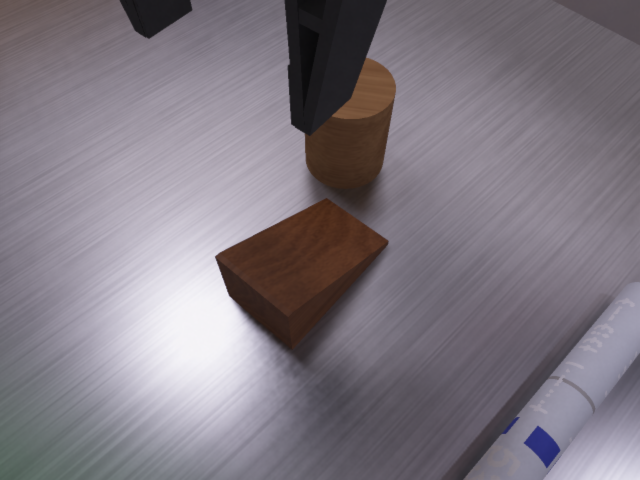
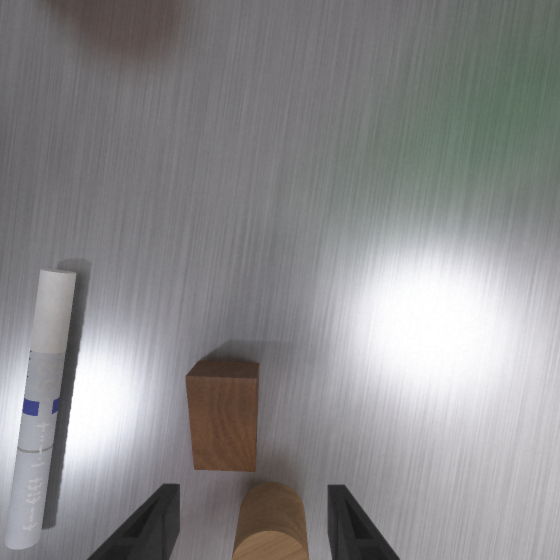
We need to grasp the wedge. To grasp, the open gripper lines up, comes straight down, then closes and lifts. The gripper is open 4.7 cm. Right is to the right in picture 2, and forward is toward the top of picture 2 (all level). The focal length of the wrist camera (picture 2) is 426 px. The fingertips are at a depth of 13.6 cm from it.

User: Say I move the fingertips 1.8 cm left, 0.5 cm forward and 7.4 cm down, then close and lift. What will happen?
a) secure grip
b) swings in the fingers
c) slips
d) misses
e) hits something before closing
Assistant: a
